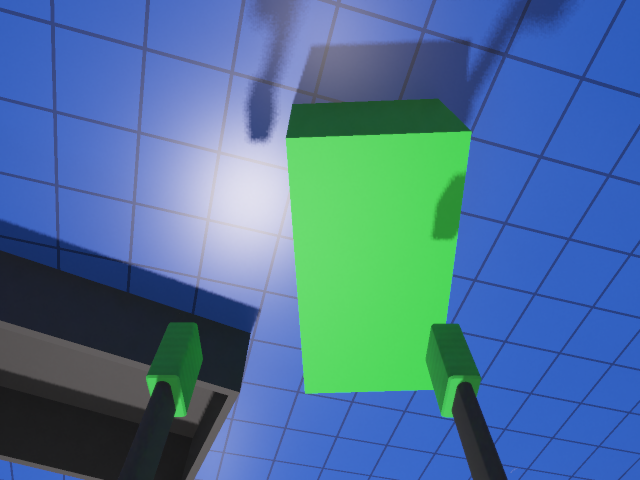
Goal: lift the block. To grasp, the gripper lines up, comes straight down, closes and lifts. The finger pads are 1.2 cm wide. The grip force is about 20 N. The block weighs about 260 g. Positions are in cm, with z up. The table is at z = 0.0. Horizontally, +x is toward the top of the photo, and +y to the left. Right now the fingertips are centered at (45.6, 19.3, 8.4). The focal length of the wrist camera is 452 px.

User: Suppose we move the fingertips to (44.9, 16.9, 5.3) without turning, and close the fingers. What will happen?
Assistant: The fingers miss it, and close on air.
